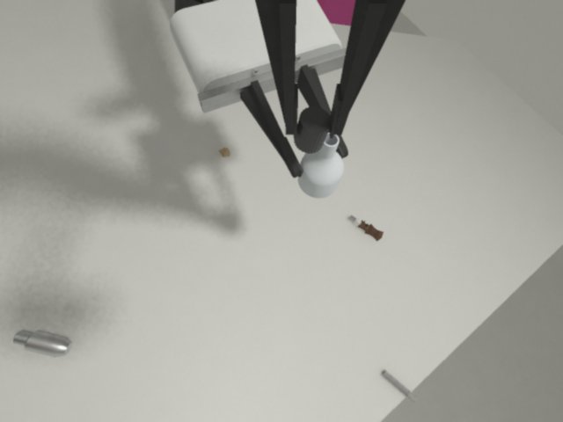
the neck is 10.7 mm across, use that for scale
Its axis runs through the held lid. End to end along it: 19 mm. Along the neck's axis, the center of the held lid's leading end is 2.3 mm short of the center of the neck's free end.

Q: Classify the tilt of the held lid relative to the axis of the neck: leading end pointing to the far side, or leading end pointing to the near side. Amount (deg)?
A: 2° to the near side
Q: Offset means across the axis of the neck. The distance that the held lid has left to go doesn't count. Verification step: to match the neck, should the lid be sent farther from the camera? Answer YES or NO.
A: YES
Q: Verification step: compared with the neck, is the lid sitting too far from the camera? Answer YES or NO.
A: NO
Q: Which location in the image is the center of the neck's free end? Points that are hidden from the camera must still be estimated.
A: [330, 139]
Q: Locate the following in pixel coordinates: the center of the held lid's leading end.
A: [308, 141]
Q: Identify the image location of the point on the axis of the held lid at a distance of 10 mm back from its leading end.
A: [312, 130]
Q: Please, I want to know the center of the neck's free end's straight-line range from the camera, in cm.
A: 18.0 cm
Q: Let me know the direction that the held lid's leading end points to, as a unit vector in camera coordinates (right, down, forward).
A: [-0.15, 0.39, 0.91]
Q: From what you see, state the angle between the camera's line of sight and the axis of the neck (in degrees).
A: 38
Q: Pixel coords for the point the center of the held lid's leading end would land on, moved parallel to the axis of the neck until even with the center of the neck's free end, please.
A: [307, 143]
